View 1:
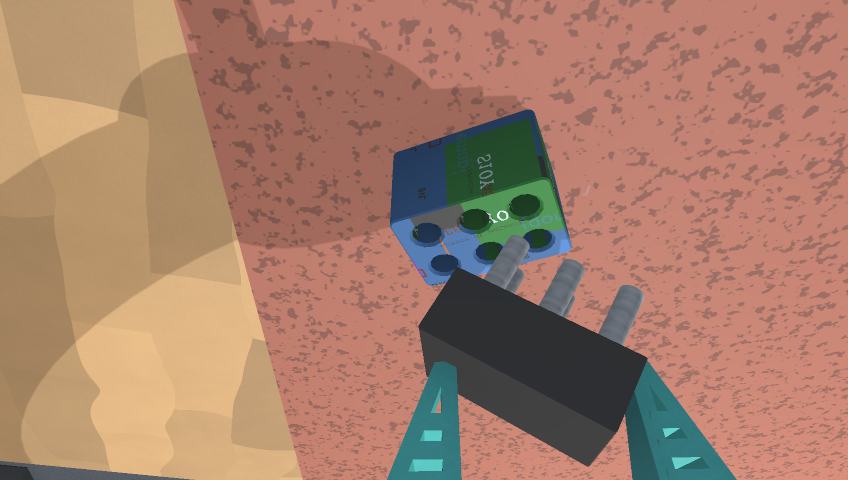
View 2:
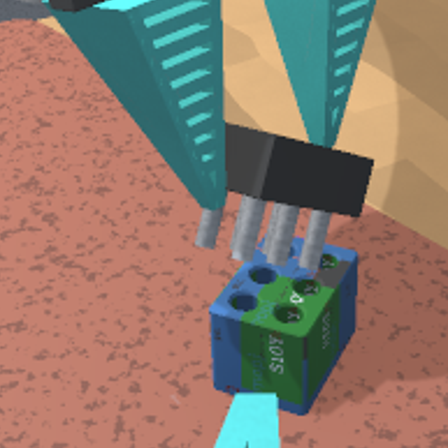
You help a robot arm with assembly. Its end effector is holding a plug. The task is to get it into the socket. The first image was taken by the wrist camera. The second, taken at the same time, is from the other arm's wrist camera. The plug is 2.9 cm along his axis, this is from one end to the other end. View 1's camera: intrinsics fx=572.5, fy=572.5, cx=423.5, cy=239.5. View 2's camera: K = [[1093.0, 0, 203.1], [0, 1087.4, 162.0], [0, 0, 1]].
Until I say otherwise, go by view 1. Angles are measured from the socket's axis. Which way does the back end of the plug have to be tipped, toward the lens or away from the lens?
Toward the lens
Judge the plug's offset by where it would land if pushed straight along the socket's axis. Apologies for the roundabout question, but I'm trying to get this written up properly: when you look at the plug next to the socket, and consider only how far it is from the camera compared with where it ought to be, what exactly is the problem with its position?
It's too close to the camera
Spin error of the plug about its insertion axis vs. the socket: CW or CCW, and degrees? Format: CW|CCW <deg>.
CW 21.2
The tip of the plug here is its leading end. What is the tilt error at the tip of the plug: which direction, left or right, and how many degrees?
Right, 32.9°
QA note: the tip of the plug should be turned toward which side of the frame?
Left
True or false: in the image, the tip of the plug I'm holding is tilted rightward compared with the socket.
True
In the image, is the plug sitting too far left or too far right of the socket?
Right
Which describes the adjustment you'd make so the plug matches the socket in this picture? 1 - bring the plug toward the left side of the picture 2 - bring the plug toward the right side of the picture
1
